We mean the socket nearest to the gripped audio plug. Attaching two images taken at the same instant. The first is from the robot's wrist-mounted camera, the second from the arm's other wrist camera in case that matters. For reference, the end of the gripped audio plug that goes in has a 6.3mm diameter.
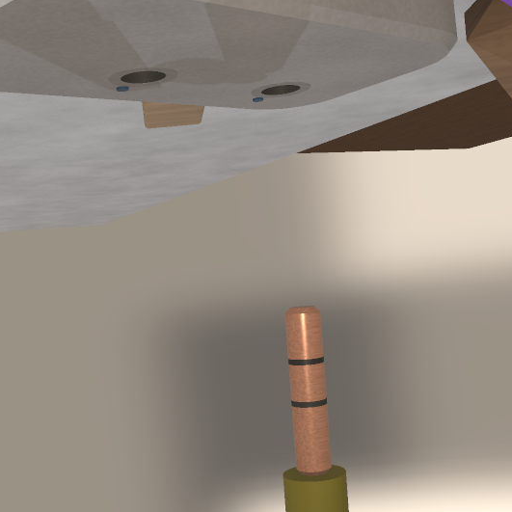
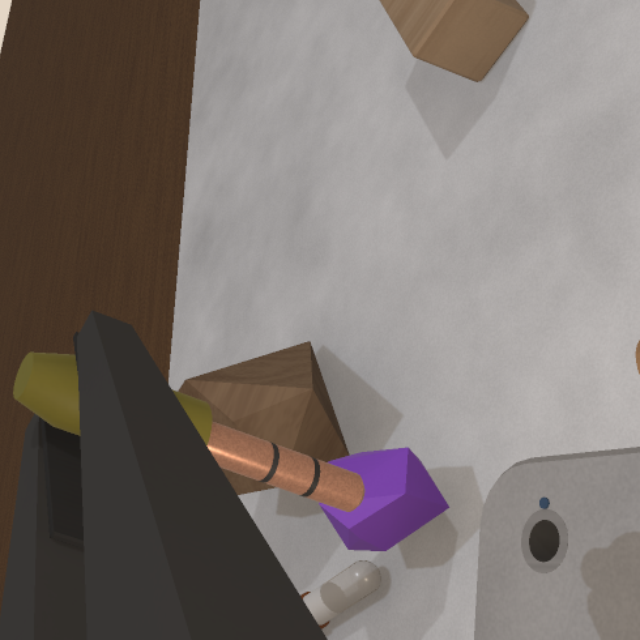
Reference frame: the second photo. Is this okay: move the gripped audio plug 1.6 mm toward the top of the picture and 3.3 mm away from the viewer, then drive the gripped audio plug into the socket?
Not yet. Swing the gripped audio plug's tail end 2.5° toward the bottom of the picture, pivoting on its tip. Then make that move, and slide it straight in.
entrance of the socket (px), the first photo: (280, 89)
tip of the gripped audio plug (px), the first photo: (302, 306)
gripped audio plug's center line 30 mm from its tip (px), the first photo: (314, 472)
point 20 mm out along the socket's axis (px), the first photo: (293, 200)
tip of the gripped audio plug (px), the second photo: (356, 494)
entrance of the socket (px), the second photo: (544, 540)
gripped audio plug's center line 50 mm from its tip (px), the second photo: (78, 395)
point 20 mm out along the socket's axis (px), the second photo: (446, 511)
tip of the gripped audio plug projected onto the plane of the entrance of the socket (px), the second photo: (556, 554)
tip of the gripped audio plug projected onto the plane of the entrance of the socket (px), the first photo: (277, 85)
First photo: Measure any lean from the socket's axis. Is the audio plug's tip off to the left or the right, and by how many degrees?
The right, 2.2°
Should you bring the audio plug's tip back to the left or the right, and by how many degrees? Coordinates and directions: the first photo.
The left, 2.2°
